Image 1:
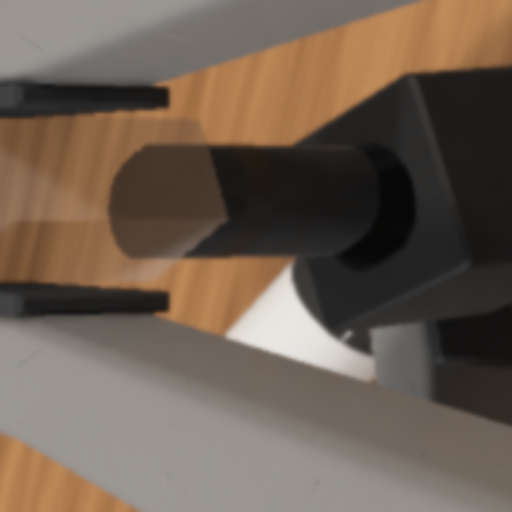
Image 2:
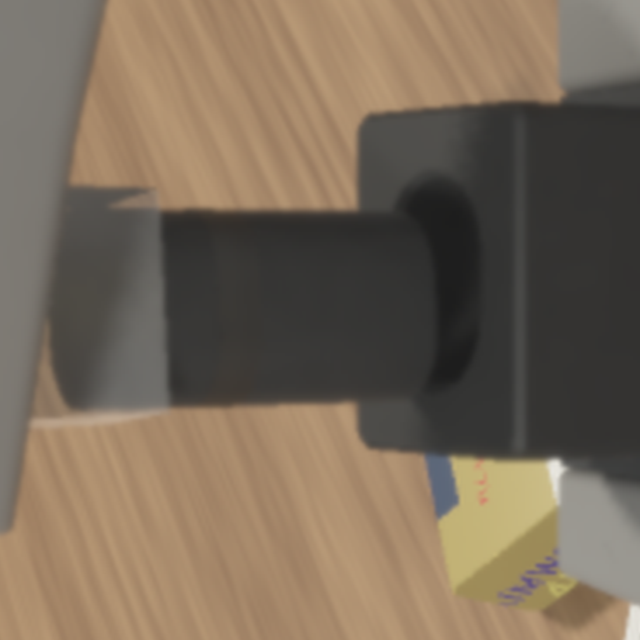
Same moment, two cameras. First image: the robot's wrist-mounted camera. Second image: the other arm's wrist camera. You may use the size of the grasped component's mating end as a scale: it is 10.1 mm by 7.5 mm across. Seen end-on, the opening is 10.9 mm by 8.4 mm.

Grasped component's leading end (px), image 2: (403, 306)
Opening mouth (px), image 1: (366, 207)
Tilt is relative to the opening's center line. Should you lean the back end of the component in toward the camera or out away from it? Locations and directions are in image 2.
toward
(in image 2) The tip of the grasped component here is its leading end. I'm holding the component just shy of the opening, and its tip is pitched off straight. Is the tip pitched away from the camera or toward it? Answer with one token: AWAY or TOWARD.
TOWARD
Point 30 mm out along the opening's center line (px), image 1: (36, 242)
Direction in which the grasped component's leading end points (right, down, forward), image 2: [0.87, 0.00, 0.49]
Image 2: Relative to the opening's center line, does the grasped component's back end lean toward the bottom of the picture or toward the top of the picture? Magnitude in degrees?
0°
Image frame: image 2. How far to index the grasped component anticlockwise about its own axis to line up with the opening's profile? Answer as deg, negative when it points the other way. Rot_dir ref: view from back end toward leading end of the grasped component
-6
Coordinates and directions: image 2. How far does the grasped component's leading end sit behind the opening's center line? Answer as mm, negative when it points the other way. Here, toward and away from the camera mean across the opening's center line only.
1.1
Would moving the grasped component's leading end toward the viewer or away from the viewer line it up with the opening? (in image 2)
Toward
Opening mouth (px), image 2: (432, 281)
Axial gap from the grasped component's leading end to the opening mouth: 1.1 mm
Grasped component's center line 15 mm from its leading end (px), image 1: (178, 201)
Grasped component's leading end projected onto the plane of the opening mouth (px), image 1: (352, 200)
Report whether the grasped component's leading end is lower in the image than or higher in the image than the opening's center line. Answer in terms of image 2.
Lower
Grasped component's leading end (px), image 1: (341, 201)
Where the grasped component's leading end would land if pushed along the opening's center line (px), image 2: (421, 305)
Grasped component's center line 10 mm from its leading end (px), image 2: (227, 307)
